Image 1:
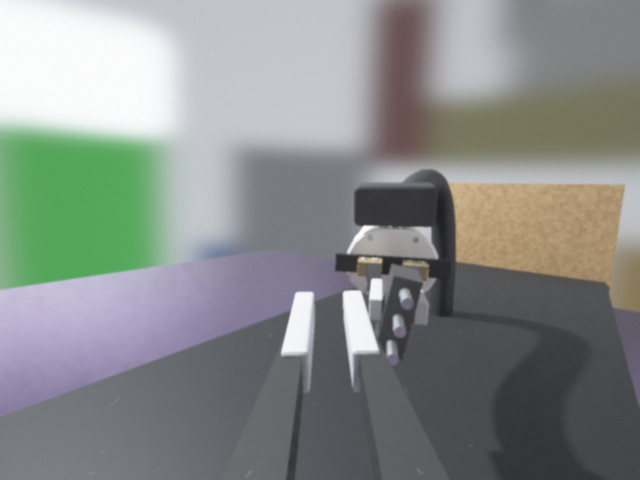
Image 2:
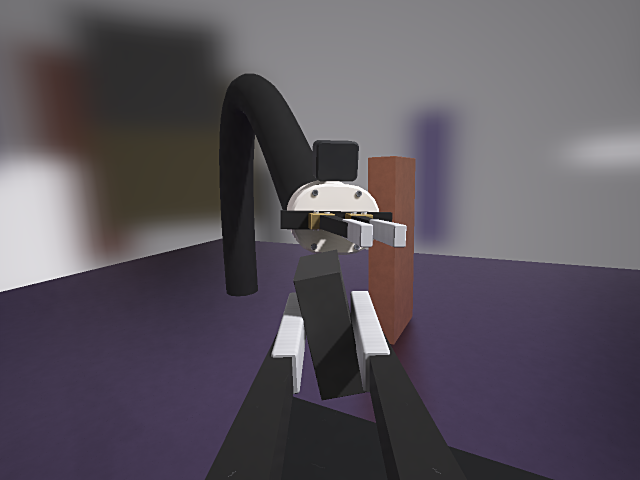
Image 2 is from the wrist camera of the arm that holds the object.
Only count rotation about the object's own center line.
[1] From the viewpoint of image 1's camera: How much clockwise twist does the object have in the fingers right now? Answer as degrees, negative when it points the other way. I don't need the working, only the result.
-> 10
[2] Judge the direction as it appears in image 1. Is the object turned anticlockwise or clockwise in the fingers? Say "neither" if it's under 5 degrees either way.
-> clockwise
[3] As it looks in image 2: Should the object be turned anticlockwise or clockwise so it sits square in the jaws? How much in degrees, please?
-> clockwise, 10 degrees
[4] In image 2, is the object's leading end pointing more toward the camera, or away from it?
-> away
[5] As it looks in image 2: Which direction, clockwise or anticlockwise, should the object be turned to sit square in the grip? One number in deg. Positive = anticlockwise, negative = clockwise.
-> -10
